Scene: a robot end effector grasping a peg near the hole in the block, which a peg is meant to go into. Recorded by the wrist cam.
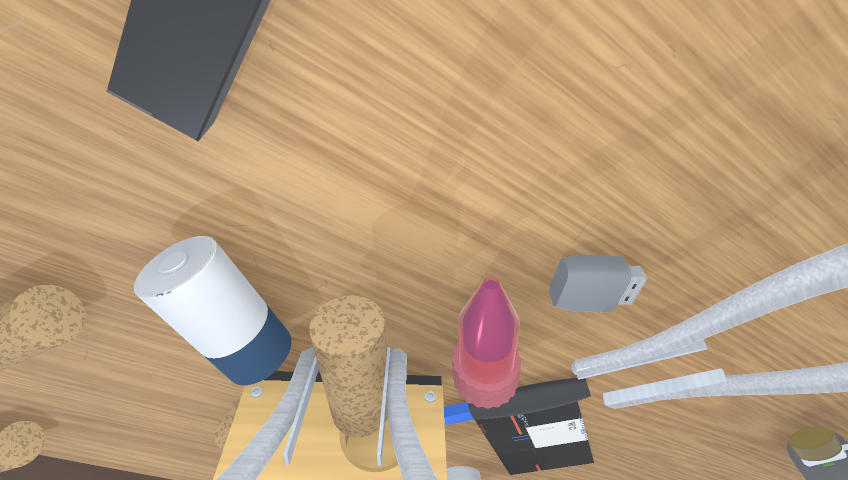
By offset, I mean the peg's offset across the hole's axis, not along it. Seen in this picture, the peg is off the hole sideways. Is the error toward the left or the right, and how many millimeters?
Toward the left, 6 mm
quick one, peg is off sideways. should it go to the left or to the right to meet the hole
to the right
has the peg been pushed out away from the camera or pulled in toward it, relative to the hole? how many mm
pushed out away from the camera, 6 mm
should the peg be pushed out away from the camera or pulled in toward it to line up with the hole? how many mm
pulled in toward the camera, 6 mm
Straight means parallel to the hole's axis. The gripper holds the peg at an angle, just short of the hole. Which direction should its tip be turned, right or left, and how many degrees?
Left, 3 degrees
